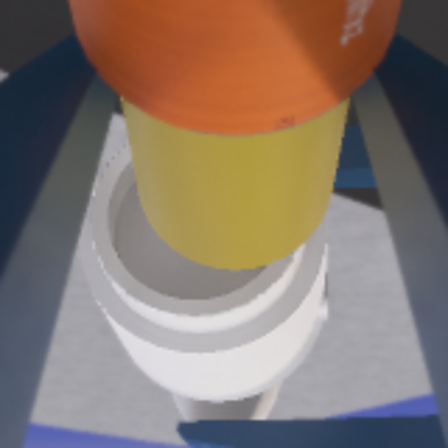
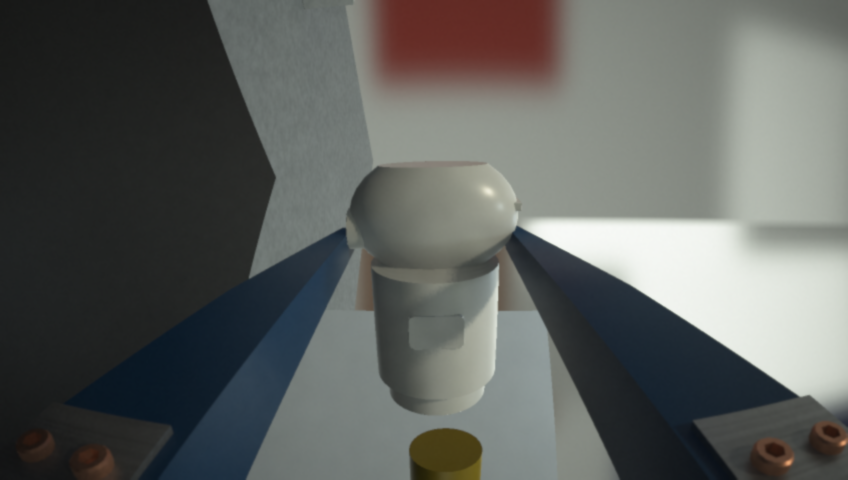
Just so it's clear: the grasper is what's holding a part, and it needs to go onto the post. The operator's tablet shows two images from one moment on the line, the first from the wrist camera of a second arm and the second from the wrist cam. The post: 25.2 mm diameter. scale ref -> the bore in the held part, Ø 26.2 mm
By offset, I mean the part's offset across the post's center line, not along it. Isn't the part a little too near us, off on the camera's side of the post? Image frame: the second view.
No
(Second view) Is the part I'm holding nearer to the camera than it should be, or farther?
It's farther than it should be.
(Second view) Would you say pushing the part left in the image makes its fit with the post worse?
Yes
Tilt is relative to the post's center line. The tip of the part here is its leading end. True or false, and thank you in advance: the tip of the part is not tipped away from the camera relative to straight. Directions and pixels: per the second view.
False
